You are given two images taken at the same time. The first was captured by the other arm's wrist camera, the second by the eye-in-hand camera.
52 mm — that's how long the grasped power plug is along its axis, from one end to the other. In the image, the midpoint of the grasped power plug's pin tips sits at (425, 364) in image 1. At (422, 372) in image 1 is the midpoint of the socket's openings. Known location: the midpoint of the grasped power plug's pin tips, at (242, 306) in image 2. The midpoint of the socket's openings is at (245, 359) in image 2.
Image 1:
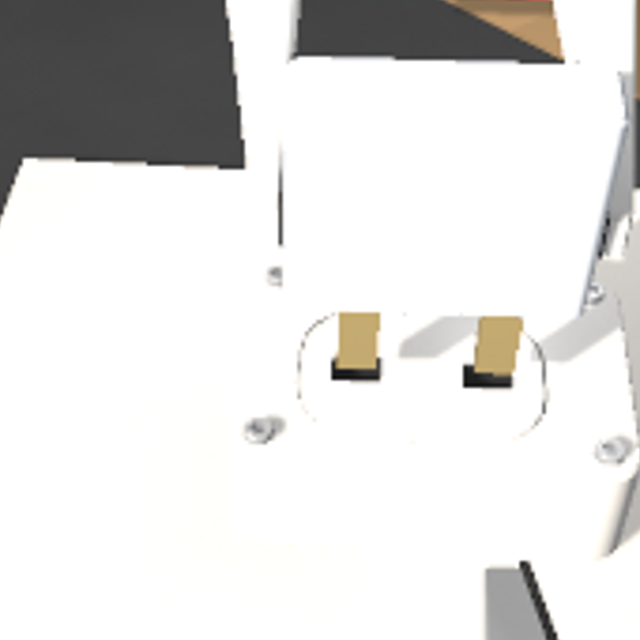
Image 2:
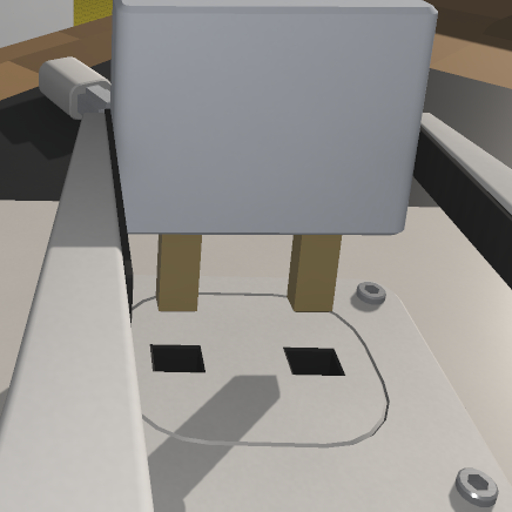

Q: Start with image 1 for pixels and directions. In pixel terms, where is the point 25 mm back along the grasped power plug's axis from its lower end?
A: (438, 245)

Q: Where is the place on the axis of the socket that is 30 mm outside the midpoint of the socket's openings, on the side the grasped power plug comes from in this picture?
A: (437, 226)

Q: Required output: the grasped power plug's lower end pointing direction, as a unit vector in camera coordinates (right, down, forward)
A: [-0.01, 0.63, 0.78]

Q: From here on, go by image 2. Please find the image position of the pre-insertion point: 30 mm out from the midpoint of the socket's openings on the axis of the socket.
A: (262, 199)

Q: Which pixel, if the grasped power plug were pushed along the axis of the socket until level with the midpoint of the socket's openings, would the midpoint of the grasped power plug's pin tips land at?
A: (239, 337)

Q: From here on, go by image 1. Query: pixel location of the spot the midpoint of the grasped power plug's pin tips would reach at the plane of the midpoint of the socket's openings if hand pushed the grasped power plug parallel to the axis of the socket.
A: (421, 393)

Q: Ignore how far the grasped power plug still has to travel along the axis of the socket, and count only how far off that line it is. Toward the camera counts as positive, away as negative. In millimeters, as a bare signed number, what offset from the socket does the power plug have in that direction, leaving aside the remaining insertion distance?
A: 5.1

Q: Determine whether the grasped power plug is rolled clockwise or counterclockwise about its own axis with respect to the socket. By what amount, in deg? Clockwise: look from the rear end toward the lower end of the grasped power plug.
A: 2 degrees counterclockwise

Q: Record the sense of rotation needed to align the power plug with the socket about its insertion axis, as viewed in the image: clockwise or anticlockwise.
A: clockwise

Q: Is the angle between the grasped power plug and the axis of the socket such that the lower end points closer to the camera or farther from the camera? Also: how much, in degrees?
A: 4 degrees farther
